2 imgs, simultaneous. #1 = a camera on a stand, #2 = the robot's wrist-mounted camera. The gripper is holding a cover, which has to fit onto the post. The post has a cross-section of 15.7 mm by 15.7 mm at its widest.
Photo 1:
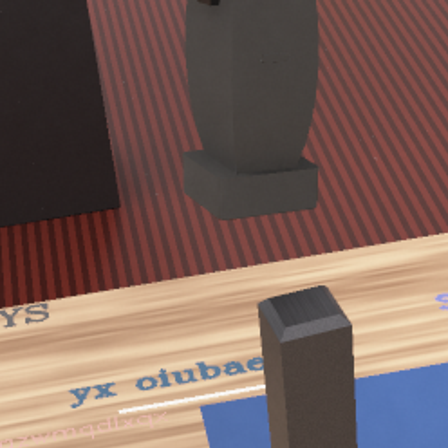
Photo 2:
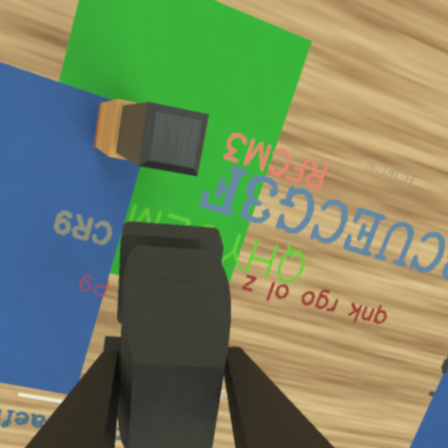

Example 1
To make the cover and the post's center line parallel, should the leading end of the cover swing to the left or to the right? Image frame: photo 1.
right

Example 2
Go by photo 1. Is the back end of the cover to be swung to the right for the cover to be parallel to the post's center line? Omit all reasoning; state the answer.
no

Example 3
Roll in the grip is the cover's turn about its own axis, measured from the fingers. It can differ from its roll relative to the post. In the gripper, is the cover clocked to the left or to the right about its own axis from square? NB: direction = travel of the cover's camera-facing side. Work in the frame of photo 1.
left

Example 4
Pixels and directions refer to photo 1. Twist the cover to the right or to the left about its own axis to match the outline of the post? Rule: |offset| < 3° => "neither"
left

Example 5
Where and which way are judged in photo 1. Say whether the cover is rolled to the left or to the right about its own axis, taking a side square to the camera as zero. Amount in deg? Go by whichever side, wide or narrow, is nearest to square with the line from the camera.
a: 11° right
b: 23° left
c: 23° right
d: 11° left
c

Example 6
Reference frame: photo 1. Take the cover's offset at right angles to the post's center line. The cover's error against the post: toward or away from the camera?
Away

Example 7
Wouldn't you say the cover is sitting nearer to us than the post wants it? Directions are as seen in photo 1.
No

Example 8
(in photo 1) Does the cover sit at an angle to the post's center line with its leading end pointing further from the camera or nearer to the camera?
nearer

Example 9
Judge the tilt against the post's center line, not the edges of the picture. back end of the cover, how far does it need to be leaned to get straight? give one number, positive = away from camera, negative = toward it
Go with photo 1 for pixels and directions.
-13°
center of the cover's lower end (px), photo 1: (249, 200)
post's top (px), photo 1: (303, 305)
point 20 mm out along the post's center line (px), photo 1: (297, 222)
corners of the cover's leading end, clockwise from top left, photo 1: (181, 191), (275, 180), (320, 208), (220, 221)
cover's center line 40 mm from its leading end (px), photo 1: (250, 12)
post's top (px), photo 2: (175, 140)
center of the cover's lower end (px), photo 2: (168, 268)
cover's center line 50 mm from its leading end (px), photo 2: (172, 392)
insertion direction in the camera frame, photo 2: [-0.22, -0.30, 0.93]
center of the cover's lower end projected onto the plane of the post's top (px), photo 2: (161, 258)
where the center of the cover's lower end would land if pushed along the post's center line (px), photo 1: (252, 237)
